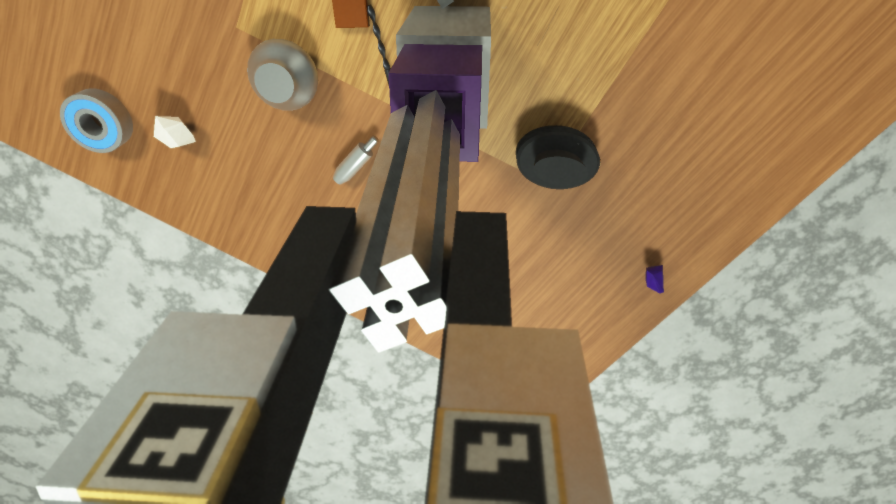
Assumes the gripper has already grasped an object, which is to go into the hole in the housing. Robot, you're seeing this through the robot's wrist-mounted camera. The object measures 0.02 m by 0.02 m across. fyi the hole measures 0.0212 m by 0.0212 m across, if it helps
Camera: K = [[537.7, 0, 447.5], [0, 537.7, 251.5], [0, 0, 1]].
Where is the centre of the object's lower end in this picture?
[425, 124]
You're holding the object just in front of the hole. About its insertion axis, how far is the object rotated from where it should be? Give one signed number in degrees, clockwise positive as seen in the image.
-28°
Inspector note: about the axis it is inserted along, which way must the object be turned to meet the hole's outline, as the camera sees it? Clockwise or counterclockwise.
clockwise
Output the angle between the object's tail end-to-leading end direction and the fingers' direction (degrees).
2 degrees
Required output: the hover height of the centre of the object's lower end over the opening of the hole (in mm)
5.1 mm
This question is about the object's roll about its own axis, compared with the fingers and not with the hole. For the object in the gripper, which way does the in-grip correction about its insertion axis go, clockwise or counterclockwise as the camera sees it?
clockwise
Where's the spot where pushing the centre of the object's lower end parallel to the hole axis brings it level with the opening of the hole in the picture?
[427, 119]
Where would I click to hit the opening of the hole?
[435, 119]
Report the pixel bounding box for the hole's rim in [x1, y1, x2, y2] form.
[407, 92, 462, 145]
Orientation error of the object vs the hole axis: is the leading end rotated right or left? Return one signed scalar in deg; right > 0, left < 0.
-2
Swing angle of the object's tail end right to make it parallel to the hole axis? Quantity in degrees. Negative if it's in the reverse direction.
-2
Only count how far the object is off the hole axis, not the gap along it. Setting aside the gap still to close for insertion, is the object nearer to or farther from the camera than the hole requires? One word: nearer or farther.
farther
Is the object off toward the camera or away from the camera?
away from the camera
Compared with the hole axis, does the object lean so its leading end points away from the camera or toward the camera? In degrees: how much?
Away, 1 degree
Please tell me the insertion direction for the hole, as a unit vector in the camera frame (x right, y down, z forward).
[0.06, -0.55, 0.83]
